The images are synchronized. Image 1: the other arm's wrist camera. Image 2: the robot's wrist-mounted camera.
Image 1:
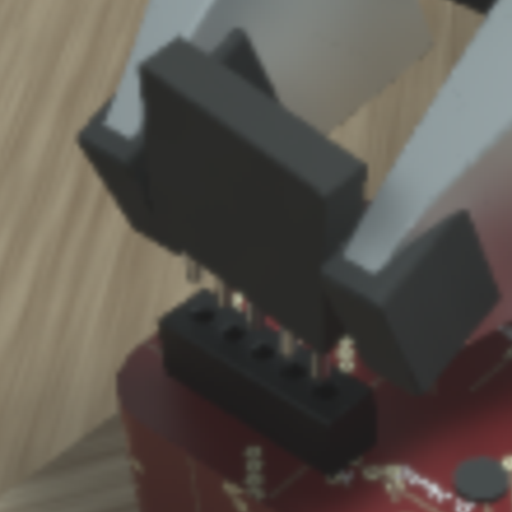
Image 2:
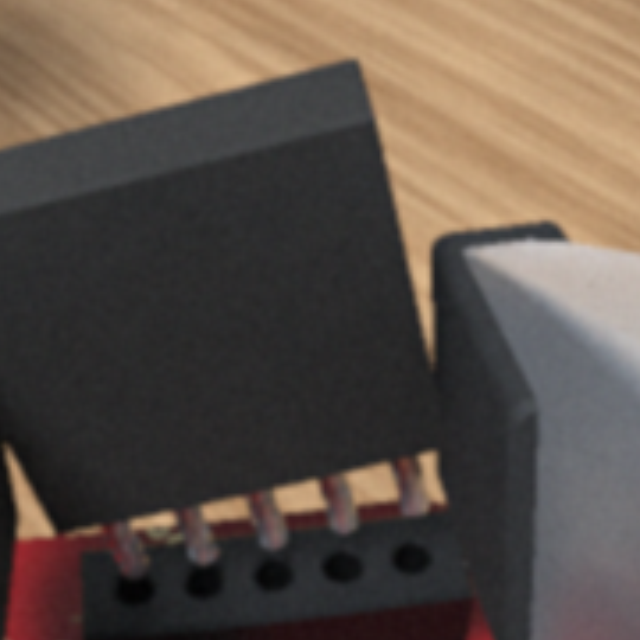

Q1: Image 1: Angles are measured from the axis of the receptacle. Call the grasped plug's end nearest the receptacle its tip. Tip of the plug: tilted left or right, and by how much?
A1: Left by 3°
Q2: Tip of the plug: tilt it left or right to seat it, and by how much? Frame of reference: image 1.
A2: Right by 3°
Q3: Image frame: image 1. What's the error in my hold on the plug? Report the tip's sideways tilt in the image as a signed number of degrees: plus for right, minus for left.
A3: -3°
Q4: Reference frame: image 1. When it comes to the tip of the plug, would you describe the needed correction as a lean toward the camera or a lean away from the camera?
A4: Toward
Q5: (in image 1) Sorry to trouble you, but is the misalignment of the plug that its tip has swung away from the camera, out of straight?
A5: Yes
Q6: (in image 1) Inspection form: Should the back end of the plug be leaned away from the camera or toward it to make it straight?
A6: The back end should be leaned 11° away from the camera.
